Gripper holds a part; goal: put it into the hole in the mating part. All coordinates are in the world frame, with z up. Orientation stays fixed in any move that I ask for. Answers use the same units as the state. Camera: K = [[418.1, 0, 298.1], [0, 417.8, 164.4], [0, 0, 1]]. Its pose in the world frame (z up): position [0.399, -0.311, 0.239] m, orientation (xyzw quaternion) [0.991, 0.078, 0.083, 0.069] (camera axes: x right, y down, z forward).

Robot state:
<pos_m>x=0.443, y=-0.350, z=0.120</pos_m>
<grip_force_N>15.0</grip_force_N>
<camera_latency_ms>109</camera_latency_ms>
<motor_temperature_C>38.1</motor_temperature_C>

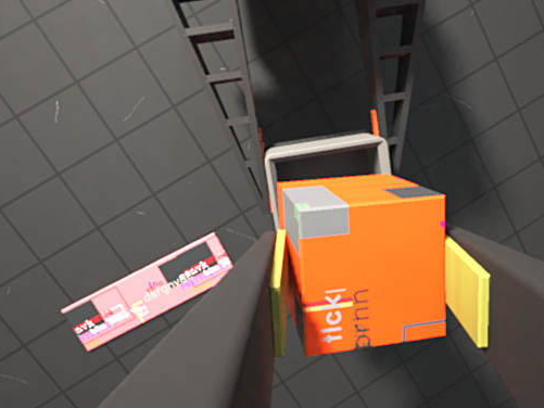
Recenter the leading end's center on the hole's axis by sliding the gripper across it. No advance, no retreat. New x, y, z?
x=0.445, y=-0.346, z=0.120
